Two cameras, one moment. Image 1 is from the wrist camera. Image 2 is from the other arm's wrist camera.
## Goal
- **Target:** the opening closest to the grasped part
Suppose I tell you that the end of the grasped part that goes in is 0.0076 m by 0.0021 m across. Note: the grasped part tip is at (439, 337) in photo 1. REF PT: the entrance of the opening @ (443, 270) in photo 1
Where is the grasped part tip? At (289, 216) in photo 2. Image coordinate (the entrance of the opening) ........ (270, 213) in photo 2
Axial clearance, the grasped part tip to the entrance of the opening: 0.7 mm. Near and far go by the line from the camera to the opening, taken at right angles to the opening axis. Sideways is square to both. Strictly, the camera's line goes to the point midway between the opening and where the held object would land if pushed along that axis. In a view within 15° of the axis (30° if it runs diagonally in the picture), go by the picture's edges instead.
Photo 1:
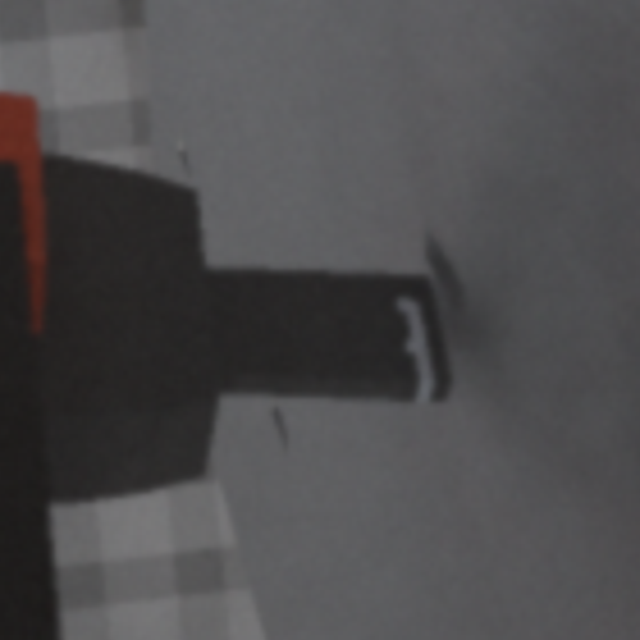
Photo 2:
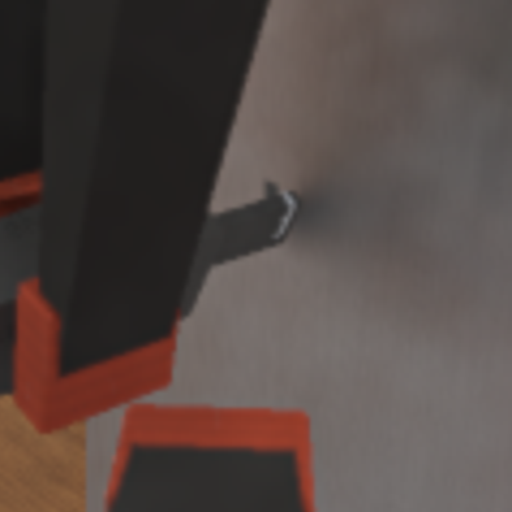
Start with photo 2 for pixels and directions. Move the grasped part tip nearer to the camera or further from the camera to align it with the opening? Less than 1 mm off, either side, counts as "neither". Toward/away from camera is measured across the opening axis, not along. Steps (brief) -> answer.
Photo 2: tip at (289, 216), opening at (270, 213)
Photo 1: tip at (439, 337), opening at (443, 270)
Let g be the gap along the axis, d the offset away from photo 2's camera, and s the offset downward in photo 2
s ≈ 1.1 mm
In photo 2 it looks -2.1 mm out along the axis: 0.75 g + 0.67 d = -2.1
In photo 1 it looks 3.9 mm across the axis (down is positive): -1.0 d + 0.03 s = 3.9
Solving: g = 0.7 mm, d = -3.9 mm
So: Further
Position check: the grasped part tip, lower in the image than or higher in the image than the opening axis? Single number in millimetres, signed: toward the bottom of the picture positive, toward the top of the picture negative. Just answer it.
1.1
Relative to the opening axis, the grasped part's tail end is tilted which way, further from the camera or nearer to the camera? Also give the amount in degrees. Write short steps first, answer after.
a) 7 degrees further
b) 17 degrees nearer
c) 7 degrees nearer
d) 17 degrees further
If it were straight, the grasped part would be seen about 47° from end-on
It's seen about 54° from end-on
Its tail end leans 54 - 47 = 7° further from the camera, so its tip points nearer to the camera
So: a
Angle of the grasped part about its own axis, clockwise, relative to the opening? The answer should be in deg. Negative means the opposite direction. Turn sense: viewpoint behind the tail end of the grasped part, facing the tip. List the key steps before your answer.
Across its tip, its midline runs from (284, 210) to (294, 222)
Matched to the opening, that would run from (283, 213) to (294, 219)
So it's rolled about 27° clockwise
So: 27
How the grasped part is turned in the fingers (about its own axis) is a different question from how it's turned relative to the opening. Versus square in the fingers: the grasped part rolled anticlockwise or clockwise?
Clockwise
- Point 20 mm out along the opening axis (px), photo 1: (133, 296)
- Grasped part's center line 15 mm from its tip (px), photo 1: (203, 328)
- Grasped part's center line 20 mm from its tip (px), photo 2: (155, 260)
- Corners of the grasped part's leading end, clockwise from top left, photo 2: (294, 189), (303, 201), (284, 242), (275, 230)
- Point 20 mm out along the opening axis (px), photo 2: (148, 253)
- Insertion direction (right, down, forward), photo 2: [0.72, -0.24, 0.65]
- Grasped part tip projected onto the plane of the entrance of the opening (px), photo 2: (293, 215)
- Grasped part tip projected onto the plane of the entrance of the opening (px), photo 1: (450, 336)
